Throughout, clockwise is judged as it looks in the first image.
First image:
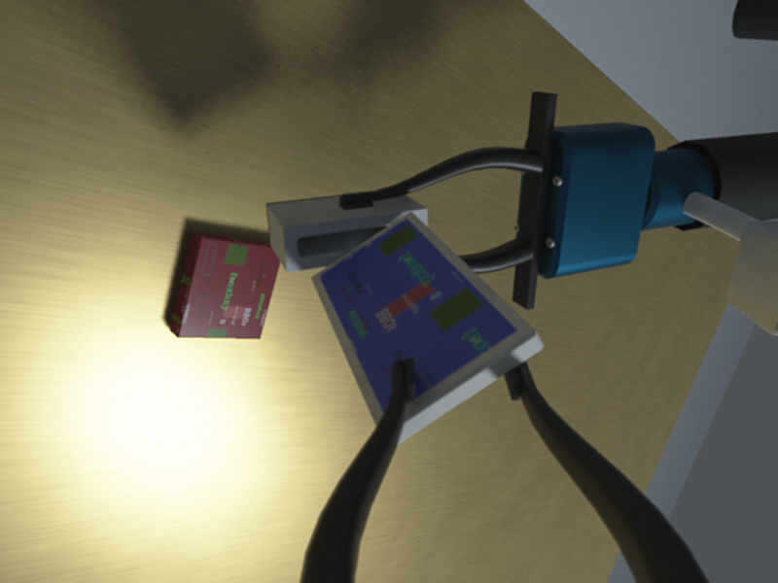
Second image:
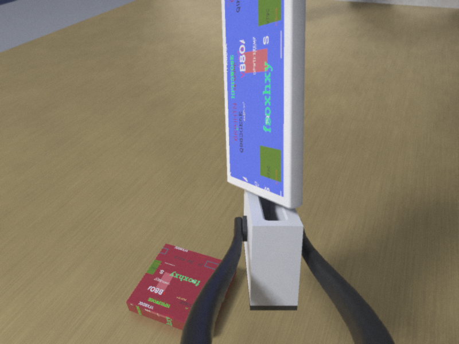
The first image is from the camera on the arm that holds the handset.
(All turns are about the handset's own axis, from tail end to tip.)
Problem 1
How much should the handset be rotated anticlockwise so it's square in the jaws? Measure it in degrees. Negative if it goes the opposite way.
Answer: -28
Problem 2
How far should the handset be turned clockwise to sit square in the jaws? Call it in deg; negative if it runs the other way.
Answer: +28
